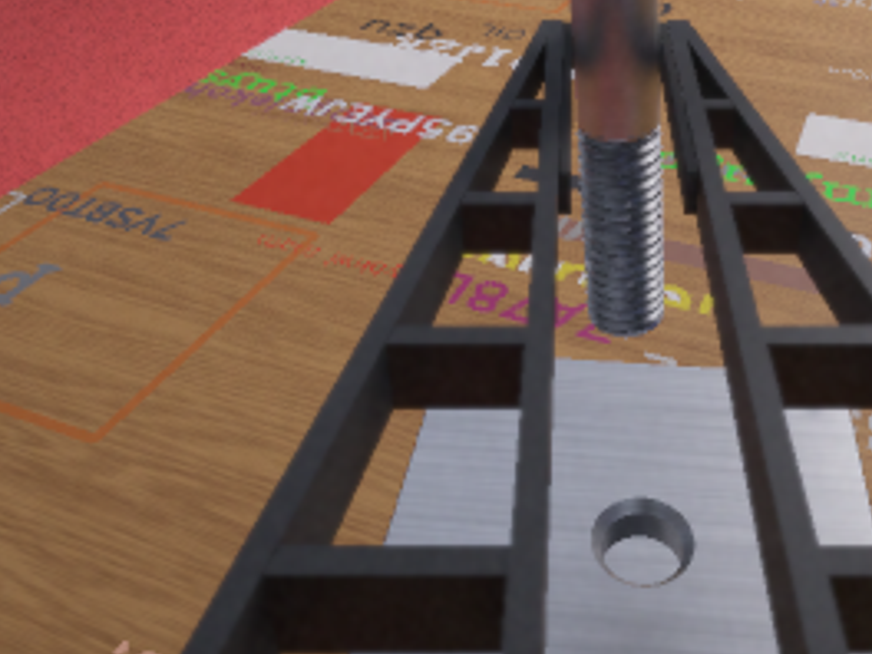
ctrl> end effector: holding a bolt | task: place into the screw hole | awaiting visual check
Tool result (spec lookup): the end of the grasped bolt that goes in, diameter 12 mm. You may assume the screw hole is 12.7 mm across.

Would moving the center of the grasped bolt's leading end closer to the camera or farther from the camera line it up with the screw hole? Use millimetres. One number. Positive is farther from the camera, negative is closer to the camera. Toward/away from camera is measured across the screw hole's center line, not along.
-12.8
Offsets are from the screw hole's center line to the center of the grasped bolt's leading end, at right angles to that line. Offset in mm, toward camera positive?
-12.8 mm
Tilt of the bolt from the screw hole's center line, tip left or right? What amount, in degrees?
3 deg right
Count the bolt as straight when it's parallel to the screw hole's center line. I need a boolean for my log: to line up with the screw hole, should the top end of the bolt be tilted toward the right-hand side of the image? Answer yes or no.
yes
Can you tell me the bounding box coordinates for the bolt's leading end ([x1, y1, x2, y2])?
[588, 290, 663, 339]
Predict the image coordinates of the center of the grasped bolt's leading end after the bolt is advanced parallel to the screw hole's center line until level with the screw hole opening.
[622, 472]
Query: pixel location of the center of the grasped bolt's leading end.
[626, 313]
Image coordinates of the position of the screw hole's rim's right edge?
[683, 542]
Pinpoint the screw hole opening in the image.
[642, 540]
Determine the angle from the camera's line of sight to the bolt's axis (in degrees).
51
